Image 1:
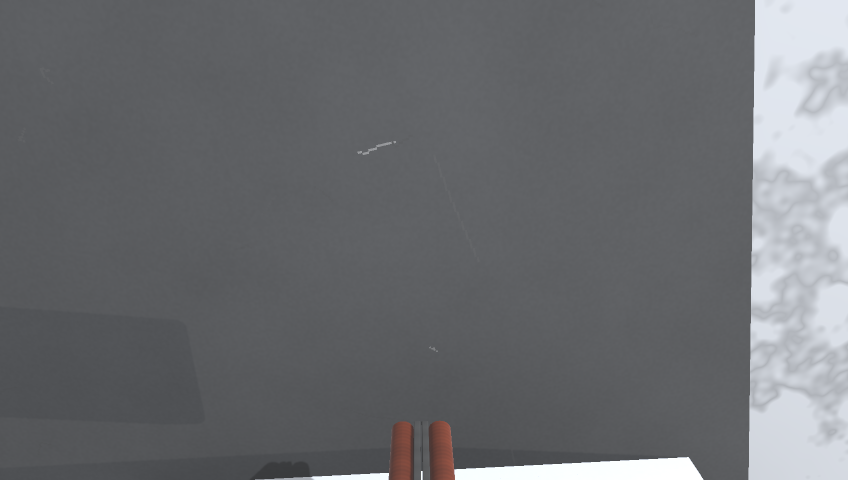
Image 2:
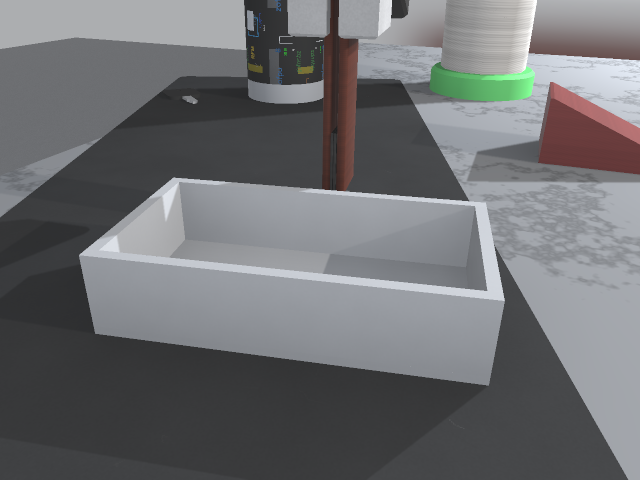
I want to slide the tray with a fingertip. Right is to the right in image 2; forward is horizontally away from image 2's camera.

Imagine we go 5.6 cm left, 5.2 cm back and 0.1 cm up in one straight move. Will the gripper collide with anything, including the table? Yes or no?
Yes
